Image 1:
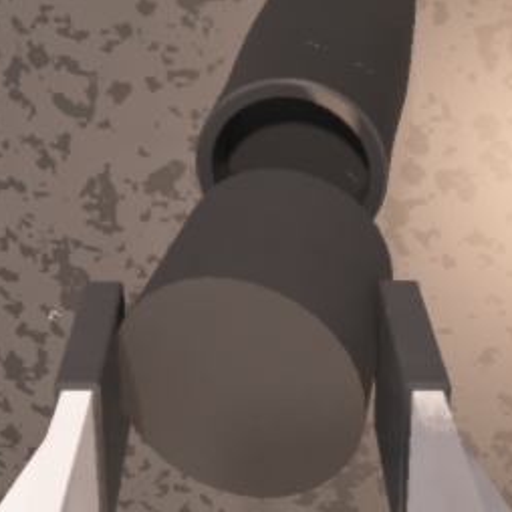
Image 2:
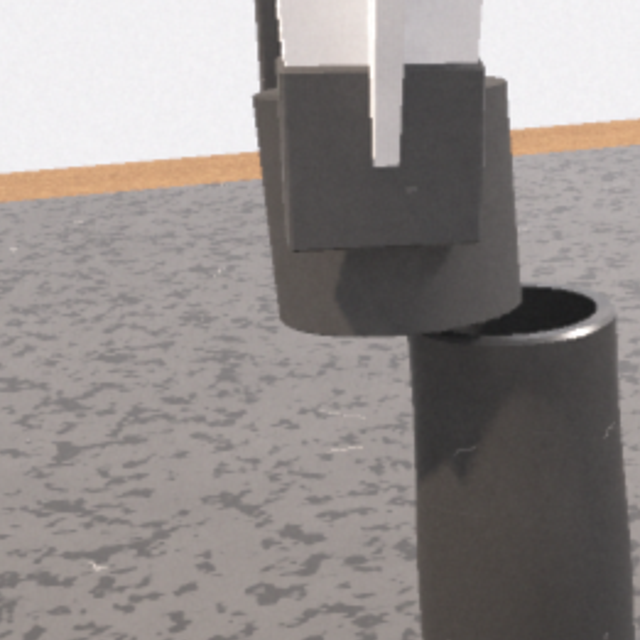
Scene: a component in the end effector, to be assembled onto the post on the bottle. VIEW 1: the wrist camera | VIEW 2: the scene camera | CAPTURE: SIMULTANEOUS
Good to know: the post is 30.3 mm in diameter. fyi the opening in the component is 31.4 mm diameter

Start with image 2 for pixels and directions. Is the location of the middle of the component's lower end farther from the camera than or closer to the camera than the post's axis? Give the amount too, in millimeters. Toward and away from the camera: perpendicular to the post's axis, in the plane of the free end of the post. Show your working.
Image 2: leading end at (401, 308), post at (511, 309)
Image 1: leading end at (285, 264), post at (289, 170)
Let g be the gap along the axis, d the offset away from image 2's camera, and s the offset to the right in image 2
s ≈ -15.5 mm
In image 2 it looks 0.9 mm out along the axis: 0.96 g + 0.28 d + 0.01 s = 0.9
In image 1 it looks 4.1 mm across the axis (right is positive): -0.99 d - 0.14 s = 4.1
Solving: g = 1.7 mm, d = -1.9 mm
Answer: closer, 1.9 mm

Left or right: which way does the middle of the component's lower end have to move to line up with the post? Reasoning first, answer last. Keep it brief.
Leading end at (401, 308), post at (511, 309)
Gap along the axis ≈ 1.7 mm
Pushed straight on, it lands at (402, 319)
Its miss has a component of 109.3 px left
Scale that way ≈ 7.04 px/mm
Offset = 109.3 / 7.04 = 15.5 mm
Answer: right

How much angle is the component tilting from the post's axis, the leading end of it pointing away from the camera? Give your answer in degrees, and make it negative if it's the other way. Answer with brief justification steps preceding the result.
Leading end at (401, 308)
10 mm back along its center line: (394, 237)
If it were straight, that would be at (395, 238)
The difference has a component of 1.0 px farther from the camera
At about 1.72 px/mm, that's 1.0 / 1.72 = 0.6 mm
Its rear end leans asin(0.6 / 10) = 3° that way, so its leading end points closer to the camera
Answer: -3
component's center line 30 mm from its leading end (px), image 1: (234, 391)
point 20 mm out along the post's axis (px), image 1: (266, 238)
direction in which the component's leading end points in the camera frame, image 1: [0.27, -0.32, 0.91]
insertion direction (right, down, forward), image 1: [0.21, -0.32, 0.92]
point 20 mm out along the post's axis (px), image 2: (503, 169)
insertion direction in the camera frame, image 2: [0.03, 0.91, 0.41]
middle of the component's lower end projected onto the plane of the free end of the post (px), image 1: (286, 258)

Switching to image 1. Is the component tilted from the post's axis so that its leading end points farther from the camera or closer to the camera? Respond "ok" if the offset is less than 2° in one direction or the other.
ok

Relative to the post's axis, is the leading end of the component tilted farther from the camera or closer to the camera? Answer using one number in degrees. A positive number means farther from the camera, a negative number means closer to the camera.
-1

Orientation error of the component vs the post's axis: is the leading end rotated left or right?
right

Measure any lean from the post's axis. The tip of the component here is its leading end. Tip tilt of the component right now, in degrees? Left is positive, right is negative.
-3°
